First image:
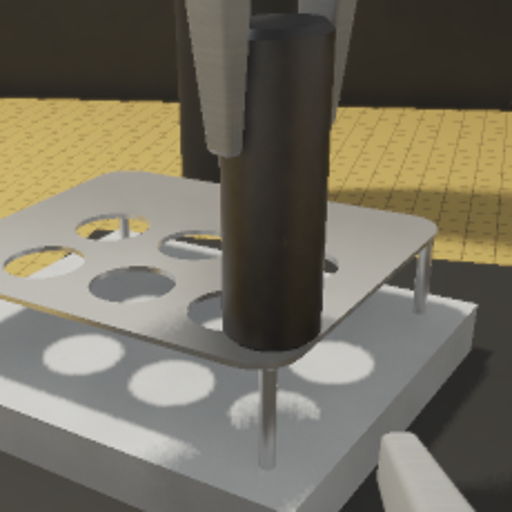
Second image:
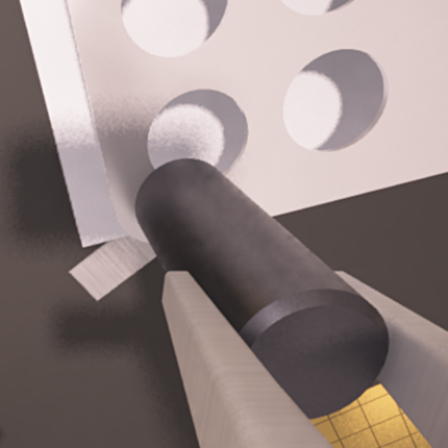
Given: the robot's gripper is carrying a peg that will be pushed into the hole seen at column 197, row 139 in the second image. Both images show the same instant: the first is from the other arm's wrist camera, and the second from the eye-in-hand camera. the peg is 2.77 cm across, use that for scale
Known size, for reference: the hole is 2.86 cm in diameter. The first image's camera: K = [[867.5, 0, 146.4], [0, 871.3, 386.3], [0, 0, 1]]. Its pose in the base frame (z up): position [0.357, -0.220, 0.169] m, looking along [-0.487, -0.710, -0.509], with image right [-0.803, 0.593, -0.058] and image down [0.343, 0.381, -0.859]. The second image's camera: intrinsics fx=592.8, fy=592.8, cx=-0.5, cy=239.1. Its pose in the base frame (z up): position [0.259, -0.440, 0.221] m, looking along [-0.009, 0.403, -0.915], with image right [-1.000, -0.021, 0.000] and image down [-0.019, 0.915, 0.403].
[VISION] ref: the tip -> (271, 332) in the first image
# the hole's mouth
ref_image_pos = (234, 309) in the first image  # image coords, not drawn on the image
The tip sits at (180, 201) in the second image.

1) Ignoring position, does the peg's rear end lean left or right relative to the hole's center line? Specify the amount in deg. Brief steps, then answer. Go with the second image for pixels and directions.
Tip at (180, 201)
50 mm back along its center line: (242, 279)
If it were straight, that would be at (242, 279)
The difference has a component of 0.0 px left
At about 4.52 px/mm, that's 0.0 / 4.52 = 0.0 mm
Its rear end leans asin(0.0 / 50) = 0° that way
Answer: 0°

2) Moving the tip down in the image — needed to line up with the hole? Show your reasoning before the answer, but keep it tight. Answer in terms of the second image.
Tip at (180, 201), hole at (197, 139)
Gap along the axis ≈ 0.1 mm
Pushed straight in, it lands at (179, 201)
Its miss has a component of 61.9 px down in the image
Scale that way ≈ 3.32 px/mm
Offset = 61.9 / 3.32 = 18.6 mm
Answer: No
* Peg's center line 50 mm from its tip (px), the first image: (274, 156)
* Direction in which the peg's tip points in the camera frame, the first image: [0.06, 0.86, 0.51]
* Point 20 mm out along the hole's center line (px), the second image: (221, 159)
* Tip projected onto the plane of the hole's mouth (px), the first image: (271, 332)
